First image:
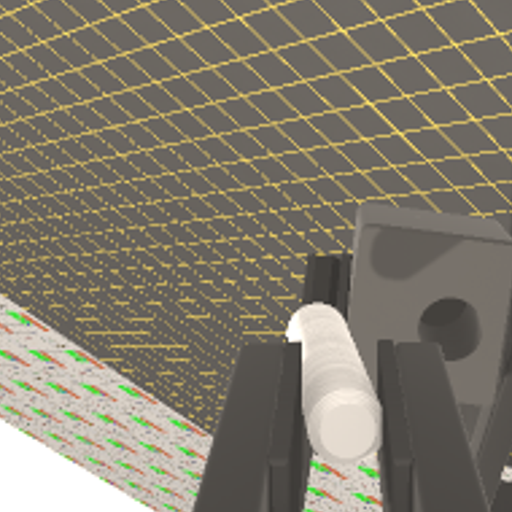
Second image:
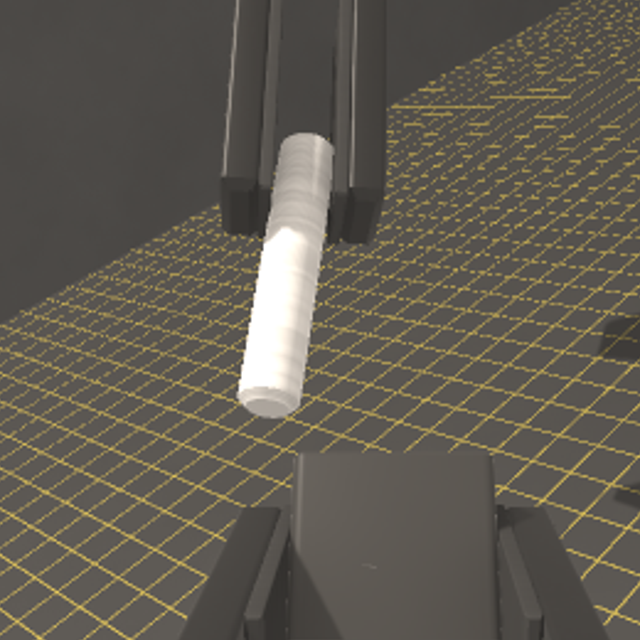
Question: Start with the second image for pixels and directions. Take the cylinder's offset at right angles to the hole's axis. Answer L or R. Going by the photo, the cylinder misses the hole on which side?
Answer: L

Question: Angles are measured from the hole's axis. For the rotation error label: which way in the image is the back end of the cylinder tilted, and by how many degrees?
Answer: Right, 5.2°

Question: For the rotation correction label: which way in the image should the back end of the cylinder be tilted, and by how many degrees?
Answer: Left, 5.2°

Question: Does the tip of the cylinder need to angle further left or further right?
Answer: Further right
